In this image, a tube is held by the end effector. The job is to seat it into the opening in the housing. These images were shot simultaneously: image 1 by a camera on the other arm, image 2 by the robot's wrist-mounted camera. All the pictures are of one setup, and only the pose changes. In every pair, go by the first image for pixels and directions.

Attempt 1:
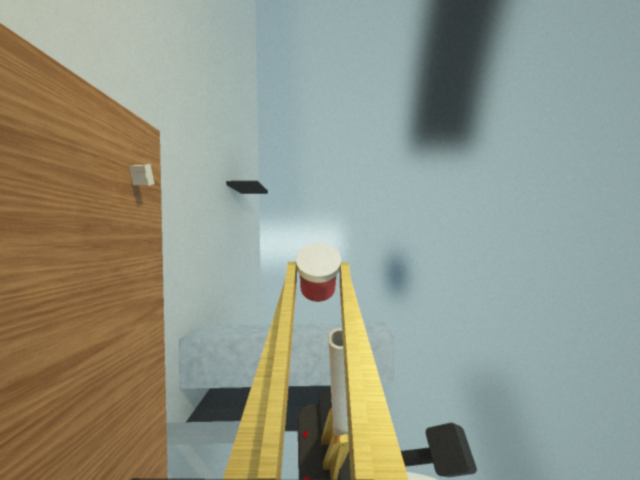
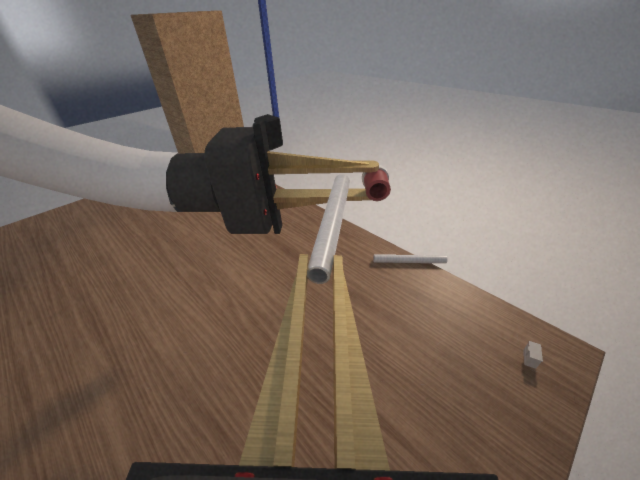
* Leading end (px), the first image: [340, 338]
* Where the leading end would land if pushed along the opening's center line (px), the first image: [340, 334]
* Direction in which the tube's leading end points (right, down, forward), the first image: [-0.05, -0.81, -0.59]

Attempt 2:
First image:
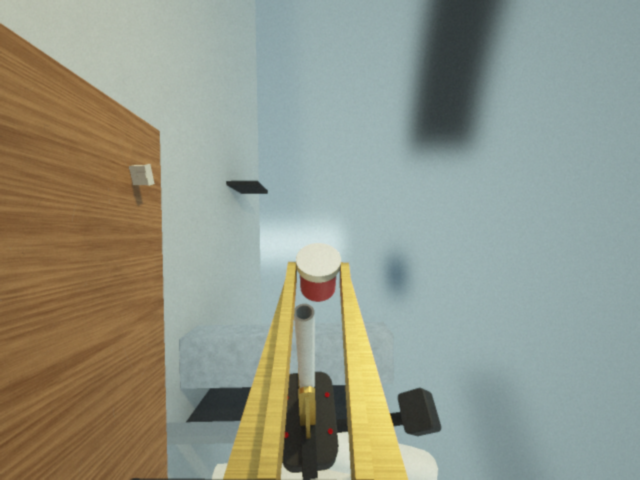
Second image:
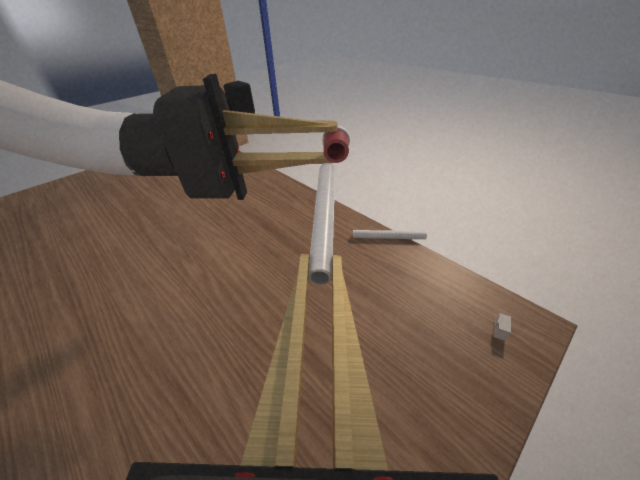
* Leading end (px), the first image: [304, 312]
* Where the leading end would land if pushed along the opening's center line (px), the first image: [303, 297]
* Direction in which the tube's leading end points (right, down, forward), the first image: [0.01, -0.73, -0.69]
